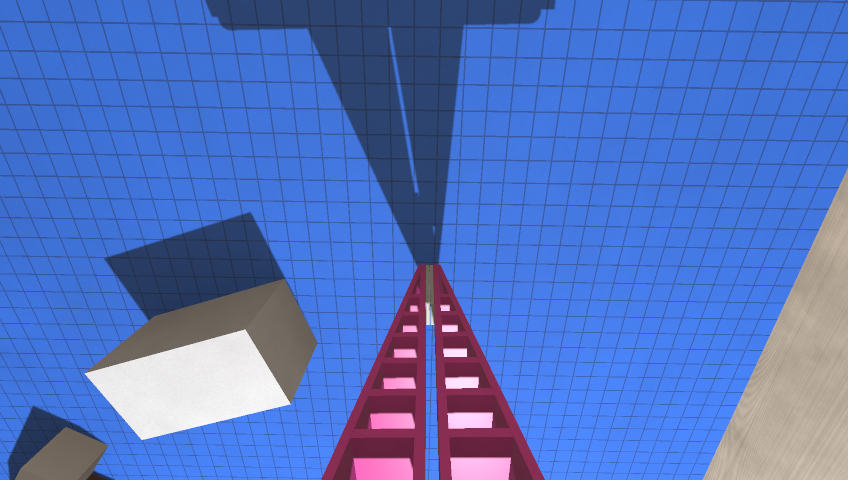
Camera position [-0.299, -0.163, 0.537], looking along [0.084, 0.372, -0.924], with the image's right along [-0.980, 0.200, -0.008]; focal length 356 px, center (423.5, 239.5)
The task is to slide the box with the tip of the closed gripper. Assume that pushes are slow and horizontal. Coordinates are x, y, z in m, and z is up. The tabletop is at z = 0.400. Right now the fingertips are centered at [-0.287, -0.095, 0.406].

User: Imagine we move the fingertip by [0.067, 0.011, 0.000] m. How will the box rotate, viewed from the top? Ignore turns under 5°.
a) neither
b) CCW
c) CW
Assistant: a

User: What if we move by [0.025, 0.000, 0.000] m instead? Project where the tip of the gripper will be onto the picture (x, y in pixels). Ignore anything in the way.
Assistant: [370, 284]

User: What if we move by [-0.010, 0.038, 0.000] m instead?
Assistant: [467, 343]

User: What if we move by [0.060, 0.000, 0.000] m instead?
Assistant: [292, 298]

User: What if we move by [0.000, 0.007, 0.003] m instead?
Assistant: [433, 292]

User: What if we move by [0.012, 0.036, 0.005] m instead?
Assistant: [417, 355]

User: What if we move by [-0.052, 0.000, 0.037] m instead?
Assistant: [598, 302]
